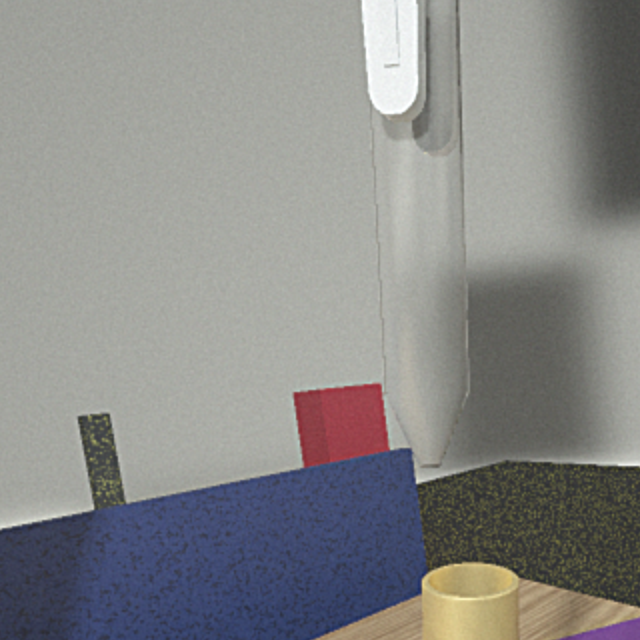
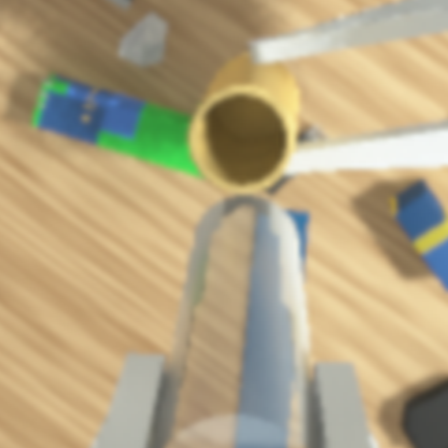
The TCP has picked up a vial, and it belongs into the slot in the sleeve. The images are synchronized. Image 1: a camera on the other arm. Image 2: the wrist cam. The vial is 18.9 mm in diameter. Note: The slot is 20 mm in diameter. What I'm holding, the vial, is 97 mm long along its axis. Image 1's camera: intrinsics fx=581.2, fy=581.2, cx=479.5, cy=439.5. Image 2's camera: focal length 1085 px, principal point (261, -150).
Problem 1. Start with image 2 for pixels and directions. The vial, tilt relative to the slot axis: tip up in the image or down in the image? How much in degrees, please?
0.1° up
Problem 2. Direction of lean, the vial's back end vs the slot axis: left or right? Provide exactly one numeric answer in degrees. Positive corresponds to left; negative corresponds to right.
-3.1
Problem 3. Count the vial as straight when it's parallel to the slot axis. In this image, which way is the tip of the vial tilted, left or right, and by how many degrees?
Left, 3.1 degrees
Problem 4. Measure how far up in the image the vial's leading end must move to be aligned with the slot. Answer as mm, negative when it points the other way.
8.6
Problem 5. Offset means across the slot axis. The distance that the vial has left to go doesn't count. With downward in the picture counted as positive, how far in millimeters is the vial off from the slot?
+8.6 mm
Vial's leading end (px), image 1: (430, 466)
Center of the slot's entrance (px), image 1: (470, 579)
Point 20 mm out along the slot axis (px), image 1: (469, 496)
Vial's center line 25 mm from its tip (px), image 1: (425, 356)
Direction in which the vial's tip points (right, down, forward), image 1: [0.02, 0.98, 0.18]
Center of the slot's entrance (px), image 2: (241, 139)
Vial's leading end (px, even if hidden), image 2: (246, 218)
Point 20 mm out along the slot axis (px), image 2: (234, 163)
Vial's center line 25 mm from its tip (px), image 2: (244, 264)
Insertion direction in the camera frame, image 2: [0.05, 0.03, 1.00]
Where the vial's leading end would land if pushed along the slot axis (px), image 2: (254, 179)
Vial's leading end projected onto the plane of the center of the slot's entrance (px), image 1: (432, 581)
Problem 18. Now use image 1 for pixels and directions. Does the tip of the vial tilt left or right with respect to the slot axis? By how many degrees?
0.9° right
